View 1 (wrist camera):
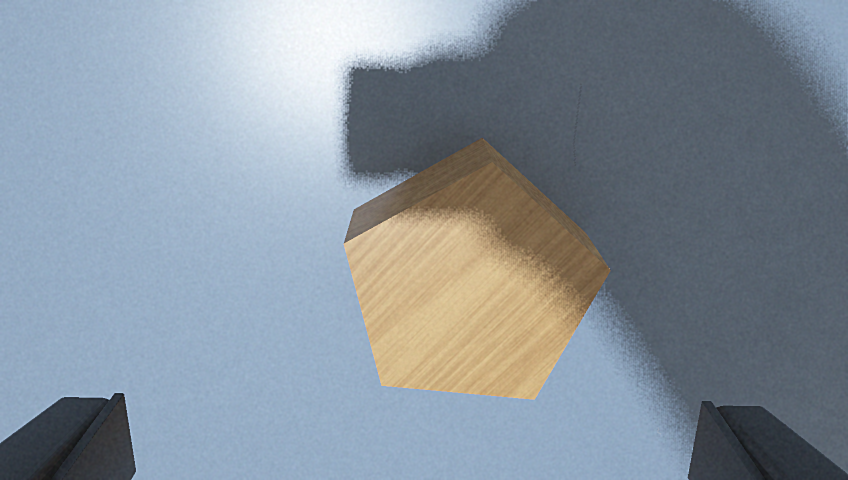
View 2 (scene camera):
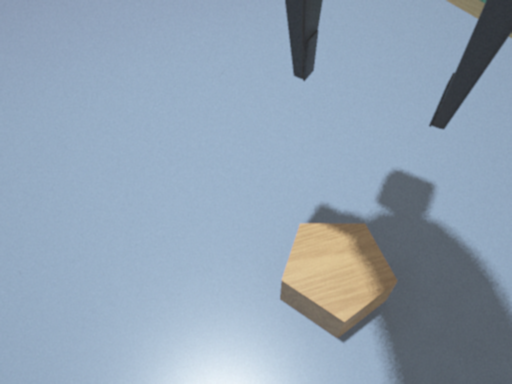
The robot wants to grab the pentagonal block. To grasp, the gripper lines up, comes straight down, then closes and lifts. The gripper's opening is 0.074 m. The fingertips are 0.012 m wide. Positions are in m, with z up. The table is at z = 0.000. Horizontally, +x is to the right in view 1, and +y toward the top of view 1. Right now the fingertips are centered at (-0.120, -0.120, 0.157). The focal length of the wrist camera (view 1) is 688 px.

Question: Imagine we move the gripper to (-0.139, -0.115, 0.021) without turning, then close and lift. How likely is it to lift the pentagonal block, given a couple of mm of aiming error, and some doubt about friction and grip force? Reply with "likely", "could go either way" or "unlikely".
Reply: unlikely

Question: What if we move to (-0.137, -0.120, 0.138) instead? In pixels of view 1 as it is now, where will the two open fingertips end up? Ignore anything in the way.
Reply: (71, 357) and (541, 364)

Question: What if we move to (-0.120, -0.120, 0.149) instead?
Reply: (153, 398) and (673, 405)

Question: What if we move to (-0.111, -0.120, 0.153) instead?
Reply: (207, 413) and (746, 420)

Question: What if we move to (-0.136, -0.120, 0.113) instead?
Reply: (138, 291) and (524, 296)
